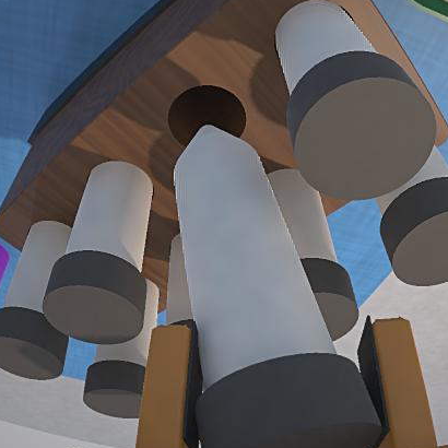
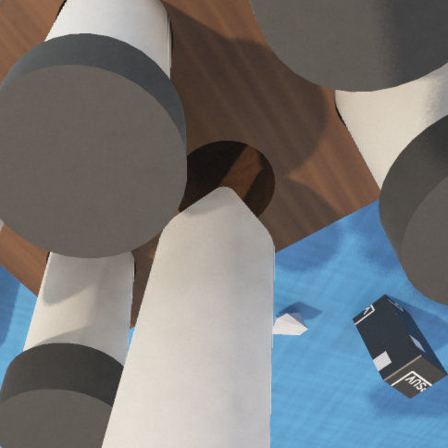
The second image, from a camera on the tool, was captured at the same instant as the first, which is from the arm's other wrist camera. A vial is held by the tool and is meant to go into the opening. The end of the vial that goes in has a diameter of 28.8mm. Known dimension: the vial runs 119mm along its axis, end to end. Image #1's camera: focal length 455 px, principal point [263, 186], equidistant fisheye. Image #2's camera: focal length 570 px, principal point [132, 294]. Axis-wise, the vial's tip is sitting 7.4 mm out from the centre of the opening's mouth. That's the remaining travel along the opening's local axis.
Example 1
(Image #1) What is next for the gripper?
Swing the vial's back end 8° left and 2° away from the camera, pivoting on its leading end. Move the vial 1.2 mm towards the camera. Then slide it straight in.
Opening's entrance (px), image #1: [207, 120]
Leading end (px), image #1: [207, 133]
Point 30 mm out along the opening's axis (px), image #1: [205, 167]
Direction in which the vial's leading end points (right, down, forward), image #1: [-0.23, -0.60, 0.77]
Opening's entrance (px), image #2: [222, 188]
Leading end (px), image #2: [223, 197]
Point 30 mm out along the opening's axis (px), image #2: [230, 248]
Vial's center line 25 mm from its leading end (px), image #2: [215, 251]
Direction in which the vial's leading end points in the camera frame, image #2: [0.20, -0.66, 0.72]
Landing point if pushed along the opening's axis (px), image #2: [222, 184]
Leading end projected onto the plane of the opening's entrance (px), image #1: [208, 123]
